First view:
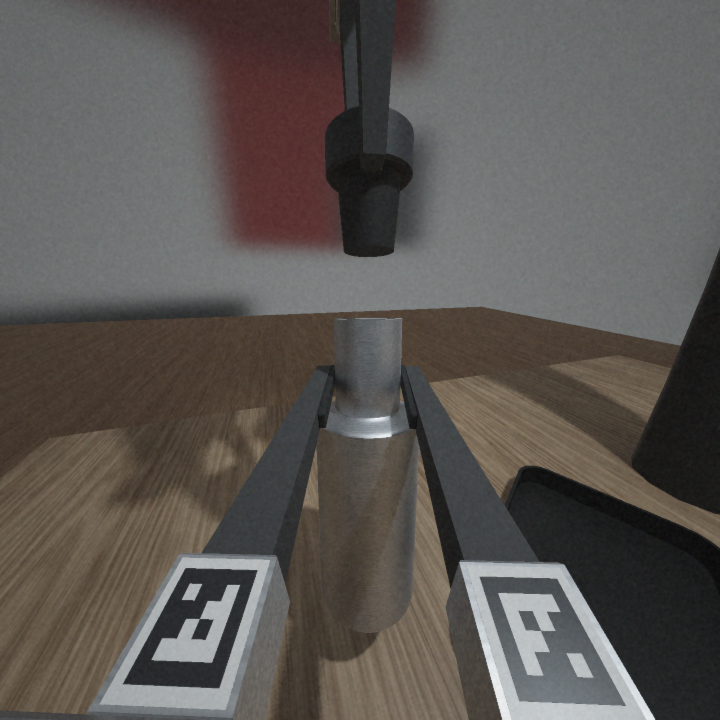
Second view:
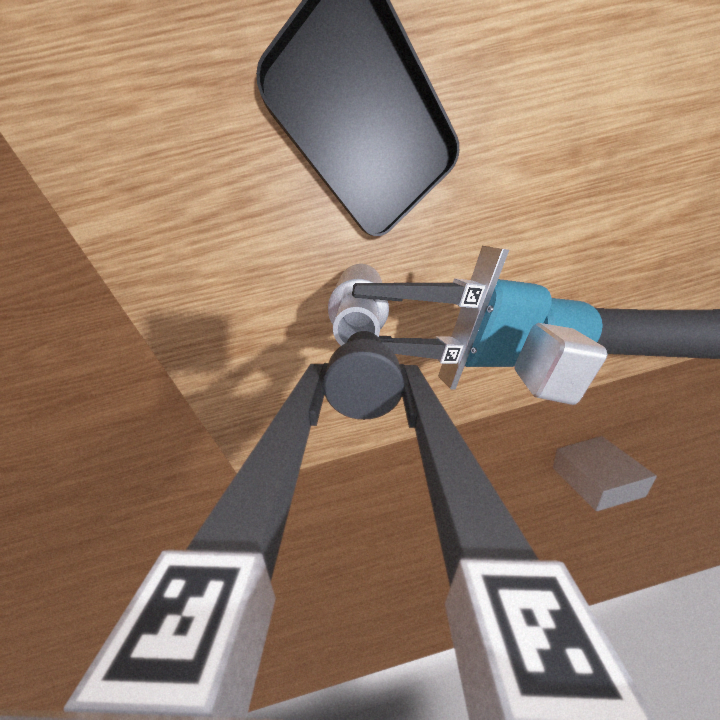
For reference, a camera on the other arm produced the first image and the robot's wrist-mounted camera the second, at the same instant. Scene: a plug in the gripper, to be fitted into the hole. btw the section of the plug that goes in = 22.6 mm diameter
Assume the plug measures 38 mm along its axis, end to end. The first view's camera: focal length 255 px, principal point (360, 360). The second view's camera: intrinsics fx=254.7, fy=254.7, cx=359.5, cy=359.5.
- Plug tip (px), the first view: (368, 251)
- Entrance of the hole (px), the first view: (367, 318)
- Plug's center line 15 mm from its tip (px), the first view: (368, 209)
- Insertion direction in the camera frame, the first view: [0.00, 0.98, 0.18]
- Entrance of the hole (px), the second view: (356, 330)
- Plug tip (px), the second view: (364, 348)
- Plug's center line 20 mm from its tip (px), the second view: (363, 366)
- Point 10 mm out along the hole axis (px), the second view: (355, 336)
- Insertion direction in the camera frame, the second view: [0.02, -0.46, 0.89]
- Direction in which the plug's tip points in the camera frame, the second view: [0.02, -0.46, 0.89]
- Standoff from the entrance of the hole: 26 mm
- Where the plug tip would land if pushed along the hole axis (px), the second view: (364, 330)
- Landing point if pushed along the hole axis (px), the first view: (368, 319)

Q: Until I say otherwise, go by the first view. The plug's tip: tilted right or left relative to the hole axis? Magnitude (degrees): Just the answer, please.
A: 0°

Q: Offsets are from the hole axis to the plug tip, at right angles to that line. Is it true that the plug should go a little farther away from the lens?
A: Yes

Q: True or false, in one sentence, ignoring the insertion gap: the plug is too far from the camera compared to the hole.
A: False, it is not too far from the camera.

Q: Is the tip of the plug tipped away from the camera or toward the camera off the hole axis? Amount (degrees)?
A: 0°

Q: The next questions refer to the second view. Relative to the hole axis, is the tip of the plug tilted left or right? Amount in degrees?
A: 0°
